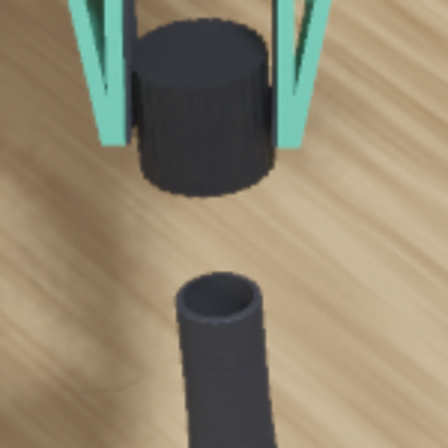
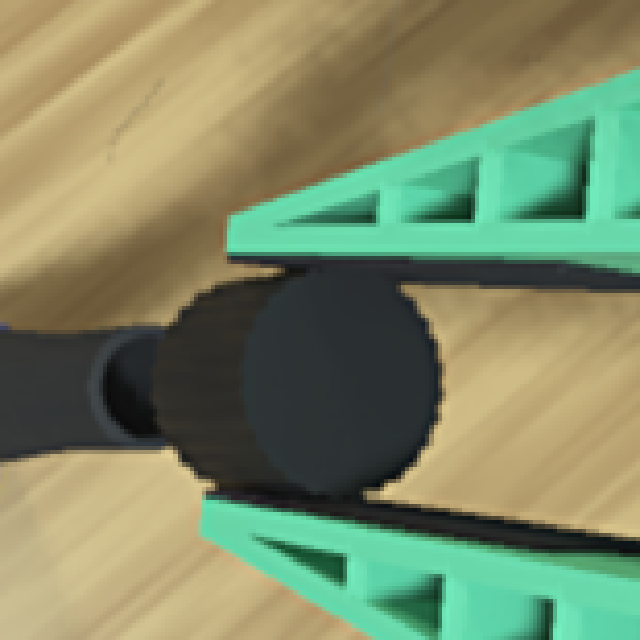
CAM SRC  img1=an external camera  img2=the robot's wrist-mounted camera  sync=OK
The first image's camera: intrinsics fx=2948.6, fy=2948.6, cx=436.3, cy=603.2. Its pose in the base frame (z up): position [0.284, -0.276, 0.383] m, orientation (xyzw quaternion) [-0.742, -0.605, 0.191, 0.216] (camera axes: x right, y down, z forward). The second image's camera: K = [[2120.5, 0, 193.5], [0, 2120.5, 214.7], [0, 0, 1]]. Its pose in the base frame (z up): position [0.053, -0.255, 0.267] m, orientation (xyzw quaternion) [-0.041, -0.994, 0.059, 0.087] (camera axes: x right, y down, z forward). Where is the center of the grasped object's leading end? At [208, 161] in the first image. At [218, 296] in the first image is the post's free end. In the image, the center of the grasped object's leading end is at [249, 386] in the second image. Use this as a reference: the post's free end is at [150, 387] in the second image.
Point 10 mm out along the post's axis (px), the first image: [212, 235]
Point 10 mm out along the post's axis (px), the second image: [194, 385]
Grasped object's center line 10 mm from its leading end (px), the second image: [306, 383]
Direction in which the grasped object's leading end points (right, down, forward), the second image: [-0.43, 0.10, 0.90]
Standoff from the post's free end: 22.2 mm
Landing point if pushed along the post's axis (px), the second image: [144, 391]
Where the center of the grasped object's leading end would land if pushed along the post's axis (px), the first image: [221, 298]
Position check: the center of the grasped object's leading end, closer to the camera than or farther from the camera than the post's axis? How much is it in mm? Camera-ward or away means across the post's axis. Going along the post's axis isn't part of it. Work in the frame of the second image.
0.6 mm closer
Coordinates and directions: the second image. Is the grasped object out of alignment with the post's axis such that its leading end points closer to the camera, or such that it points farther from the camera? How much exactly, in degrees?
1 degree closer
